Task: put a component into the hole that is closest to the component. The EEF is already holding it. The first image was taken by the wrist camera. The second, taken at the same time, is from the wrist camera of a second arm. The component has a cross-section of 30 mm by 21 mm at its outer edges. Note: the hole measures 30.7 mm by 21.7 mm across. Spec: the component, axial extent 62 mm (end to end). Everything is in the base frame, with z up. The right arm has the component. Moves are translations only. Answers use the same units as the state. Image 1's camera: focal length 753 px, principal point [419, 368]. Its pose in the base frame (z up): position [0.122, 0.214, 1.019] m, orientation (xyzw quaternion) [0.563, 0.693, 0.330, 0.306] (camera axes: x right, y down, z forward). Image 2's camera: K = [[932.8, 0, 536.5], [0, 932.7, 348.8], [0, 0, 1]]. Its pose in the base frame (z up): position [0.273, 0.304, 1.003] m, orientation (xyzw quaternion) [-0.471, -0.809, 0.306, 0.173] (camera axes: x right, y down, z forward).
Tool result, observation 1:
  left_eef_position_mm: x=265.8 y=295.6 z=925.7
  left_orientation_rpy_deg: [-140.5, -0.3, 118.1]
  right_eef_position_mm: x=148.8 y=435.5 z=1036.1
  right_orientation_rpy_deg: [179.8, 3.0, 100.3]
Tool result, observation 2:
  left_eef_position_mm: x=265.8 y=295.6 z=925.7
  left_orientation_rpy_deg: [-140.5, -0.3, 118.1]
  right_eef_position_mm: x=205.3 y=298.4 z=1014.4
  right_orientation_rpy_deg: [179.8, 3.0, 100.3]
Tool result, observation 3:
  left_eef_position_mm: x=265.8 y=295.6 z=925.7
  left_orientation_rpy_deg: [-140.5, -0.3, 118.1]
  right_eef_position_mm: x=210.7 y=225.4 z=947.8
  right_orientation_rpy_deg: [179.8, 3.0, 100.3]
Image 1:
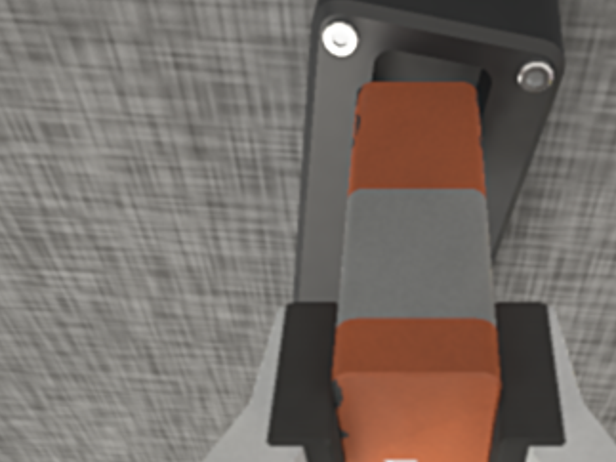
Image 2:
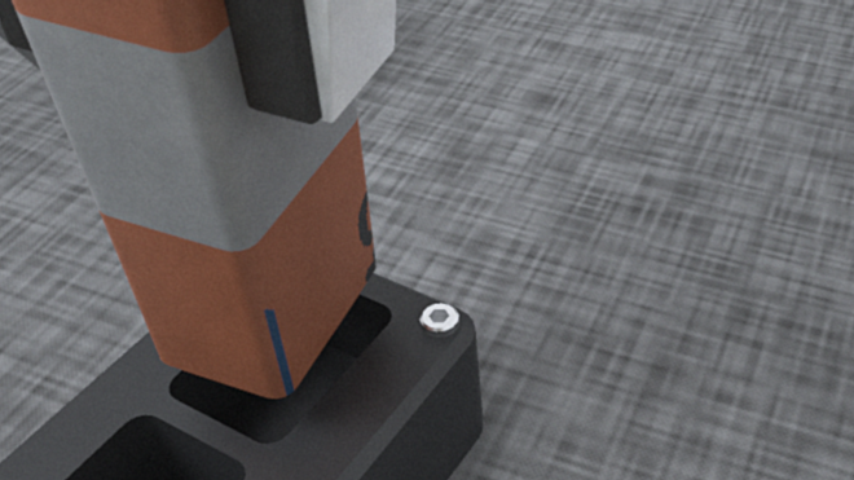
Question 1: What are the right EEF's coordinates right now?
x=210.7 y=225.4 z=947.8

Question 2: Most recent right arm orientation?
[179.8, 3.0, 100.3]

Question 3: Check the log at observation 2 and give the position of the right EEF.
x=205.3 y=298.4 z=1014.4

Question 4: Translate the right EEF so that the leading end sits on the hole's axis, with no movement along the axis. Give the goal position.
x=211.5 y=225.8 z=947.8
